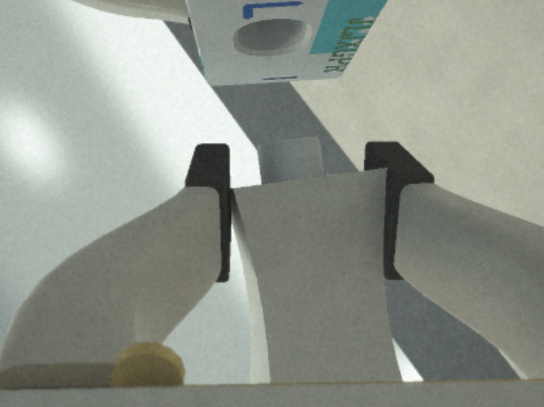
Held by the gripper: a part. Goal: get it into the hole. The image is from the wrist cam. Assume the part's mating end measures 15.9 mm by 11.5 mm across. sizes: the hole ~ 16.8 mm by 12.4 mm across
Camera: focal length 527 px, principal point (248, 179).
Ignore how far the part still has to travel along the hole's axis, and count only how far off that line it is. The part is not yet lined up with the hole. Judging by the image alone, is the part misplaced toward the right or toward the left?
Toward the right

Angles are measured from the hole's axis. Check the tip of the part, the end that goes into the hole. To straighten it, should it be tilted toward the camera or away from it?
Away from it

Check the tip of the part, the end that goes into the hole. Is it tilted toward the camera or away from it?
Toward the camera

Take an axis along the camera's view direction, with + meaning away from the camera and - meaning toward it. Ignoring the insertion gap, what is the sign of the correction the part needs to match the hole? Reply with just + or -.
-

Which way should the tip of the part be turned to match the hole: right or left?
Right

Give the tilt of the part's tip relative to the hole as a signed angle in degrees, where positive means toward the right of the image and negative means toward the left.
-3.5°
